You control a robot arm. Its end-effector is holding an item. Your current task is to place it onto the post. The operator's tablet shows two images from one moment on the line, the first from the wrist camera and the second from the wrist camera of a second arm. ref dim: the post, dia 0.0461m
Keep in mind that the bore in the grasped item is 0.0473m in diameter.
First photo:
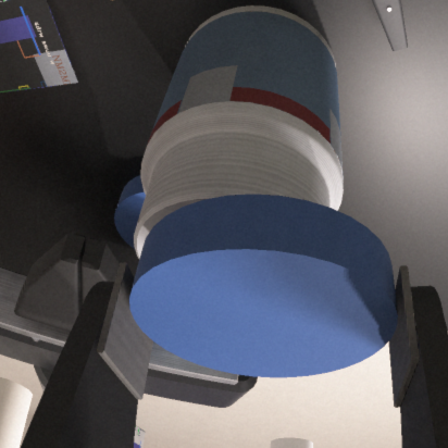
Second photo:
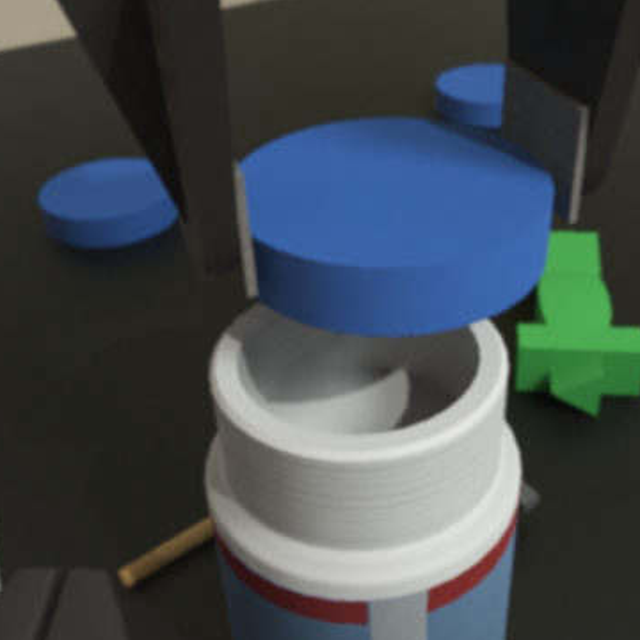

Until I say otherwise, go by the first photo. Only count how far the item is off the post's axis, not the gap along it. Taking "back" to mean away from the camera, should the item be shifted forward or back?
back

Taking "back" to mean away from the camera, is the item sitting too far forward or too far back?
too far forward

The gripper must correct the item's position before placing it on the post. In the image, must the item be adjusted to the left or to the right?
To the left

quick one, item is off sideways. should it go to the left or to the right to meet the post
to the left

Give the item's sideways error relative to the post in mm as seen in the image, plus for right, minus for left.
+7.8 mm
